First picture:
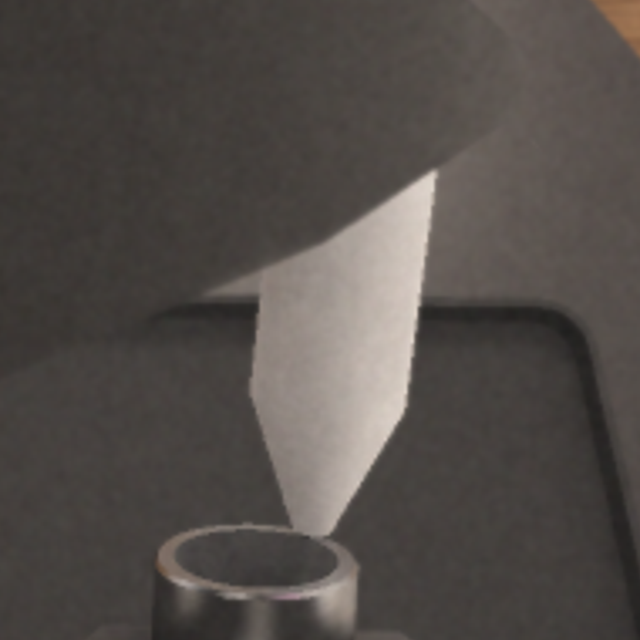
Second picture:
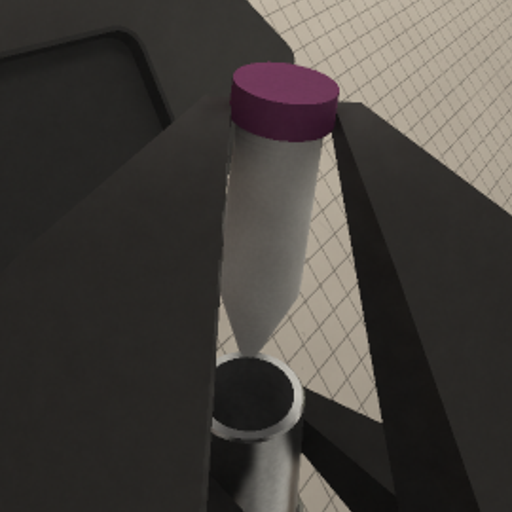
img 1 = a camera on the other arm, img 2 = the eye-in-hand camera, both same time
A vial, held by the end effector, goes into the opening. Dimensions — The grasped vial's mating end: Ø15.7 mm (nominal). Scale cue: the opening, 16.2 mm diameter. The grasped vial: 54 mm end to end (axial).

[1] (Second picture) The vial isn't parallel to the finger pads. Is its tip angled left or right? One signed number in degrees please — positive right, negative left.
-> -4.3
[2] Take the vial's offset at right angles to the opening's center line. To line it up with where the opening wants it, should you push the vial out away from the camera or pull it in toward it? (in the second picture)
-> Pull in
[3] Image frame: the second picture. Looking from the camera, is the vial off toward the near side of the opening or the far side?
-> Far side
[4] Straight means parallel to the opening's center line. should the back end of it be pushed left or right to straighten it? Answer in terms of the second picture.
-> left
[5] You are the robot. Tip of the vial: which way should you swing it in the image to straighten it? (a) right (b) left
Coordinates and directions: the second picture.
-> a
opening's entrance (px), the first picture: x=255, y=557
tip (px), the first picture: x=311, y=529
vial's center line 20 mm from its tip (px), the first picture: x=333, y=343
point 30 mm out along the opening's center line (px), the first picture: x=268, y=252
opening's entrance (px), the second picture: x=248, y=392
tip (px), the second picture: x=249, y=349
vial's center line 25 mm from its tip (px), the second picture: x=265, y=229
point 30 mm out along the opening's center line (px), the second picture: x=256, y=237
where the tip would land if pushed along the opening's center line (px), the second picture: x=249, y=350
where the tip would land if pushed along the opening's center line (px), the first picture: x=311, y=532
